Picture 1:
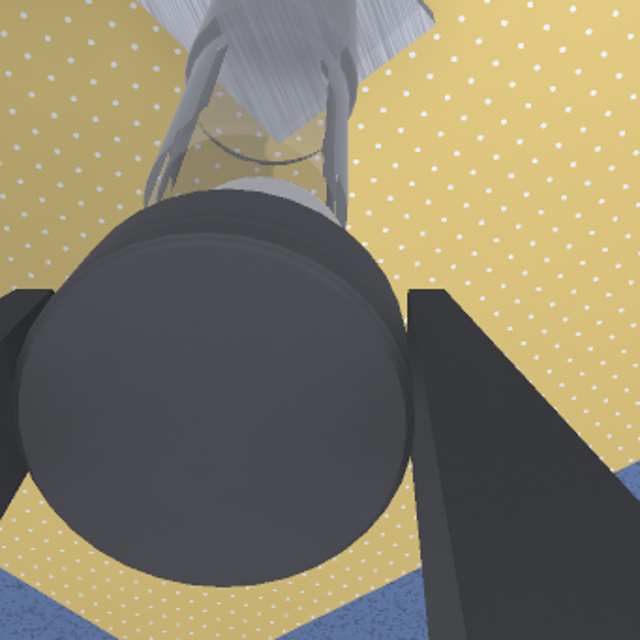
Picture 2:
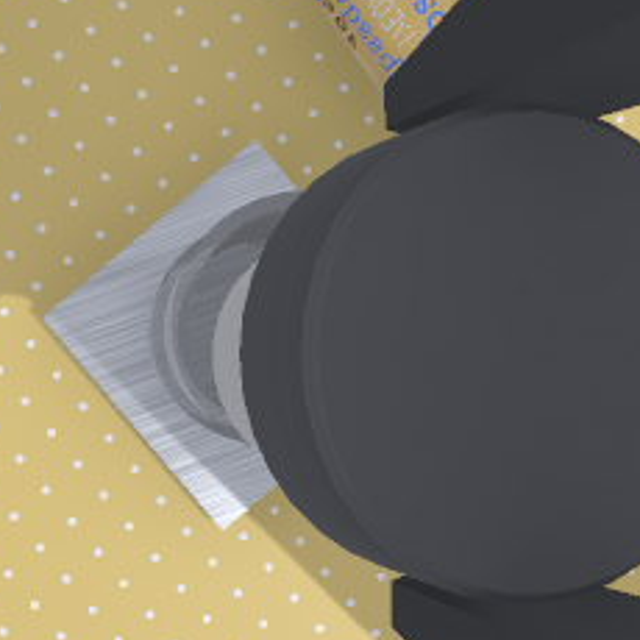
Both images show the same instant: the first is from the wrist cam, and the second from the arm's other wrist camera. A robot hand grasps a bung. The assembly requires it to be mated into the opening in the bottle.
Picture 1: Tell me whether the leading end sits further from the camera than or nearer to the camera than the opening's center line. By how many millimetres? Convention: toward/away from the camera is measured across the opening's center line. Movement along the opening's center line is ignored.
0.9 mm nearer
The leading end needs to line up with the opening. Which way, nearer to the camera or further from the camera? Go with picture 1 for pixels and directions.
further
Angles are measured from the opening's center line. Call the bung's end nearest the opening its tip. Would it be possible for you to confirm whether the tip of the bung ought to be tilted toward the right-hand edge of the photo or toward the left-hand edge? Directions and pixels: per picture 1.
It ought to be tilted toward the left-hand edge.
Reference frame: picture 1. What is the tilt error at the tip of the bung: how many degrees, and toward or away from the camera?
14° away from the camera
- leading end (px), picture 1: (261, 261)
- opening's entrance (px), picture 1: (246, 213)
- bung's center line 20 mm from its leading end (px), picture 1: (245, 318)
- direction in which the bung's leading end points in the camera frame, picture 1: [0.00, -0.29, 0.96]
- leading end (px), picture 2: (322, 355)
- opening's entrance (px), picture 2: (305, 324)
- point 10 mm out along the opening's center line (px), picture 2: (316, 322)
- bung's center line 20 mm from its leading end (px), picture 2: (400, 354)
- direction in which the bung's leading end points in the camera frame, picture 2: [-0.31, 0.00, 0.95]
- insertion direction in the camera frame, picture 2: [-0.07, -0.01, 1.00]
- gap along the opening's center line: 13.8 mm
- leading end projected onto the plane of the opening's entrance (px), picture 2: (306, 355)
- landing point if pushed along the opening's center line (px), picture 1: (269, 212)
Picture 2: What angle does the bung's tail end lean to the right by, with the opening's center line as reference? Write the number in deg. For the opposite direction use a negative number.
+14
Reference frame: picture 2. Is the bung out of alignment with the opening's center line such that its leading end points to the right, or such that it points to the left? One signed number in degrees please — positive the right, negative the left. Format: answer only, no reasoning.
-14
